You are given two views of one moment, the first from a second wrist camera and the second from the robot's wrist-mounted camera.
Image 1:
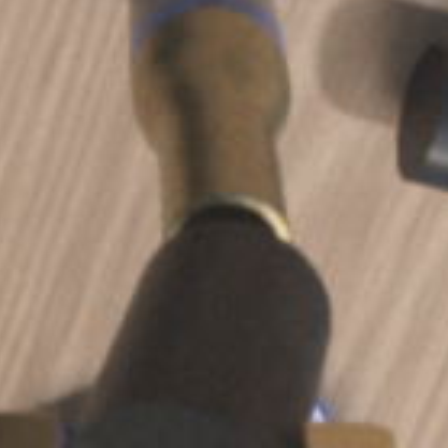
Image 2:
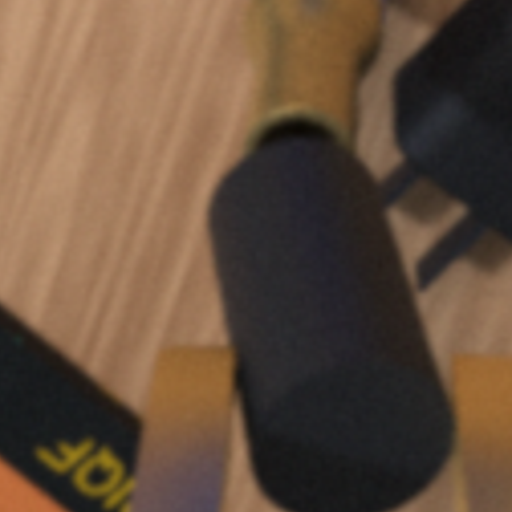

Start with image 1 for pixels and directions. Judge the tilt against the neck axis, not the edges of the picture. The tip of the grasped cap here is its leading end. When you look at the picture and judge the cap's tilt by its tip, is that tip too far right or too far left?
The tip is too far right.
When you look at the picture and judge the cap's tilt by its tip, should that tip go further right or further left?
The tip should go further left.
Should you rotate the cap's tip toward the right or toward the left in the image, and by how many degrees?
Toward the left, 12°
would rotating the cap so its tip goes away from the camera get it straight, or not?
no
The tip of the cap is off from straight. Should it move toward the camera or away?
toward
